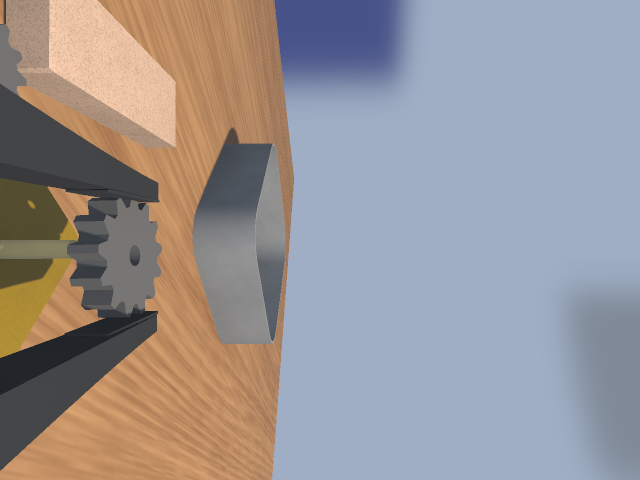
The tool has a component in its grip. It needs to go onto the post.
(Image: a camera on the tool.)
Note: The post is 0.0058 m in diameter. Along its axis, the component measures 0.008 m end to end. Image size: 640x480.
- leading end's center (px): (108, 256)
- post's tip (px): (73, 249)
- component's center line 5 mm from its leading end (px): (124, 255)
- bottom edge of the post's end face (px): (73, 258)
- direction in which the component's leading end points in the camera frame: [-1.00, 0.02, 0.06]
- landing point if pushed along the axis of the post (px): (69, 256)
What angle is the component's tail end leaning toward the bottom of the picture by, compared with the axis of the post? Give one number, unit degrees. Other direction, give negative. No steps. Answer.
-1
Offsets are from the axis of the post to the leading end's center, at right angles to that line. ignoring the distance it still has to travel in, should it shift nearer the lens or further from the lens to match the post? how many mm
further from the lens, 2 mm
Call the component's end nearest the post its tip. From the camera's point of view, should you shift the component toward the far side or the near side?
The far side
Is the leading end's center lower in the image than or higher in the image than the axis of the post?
lower
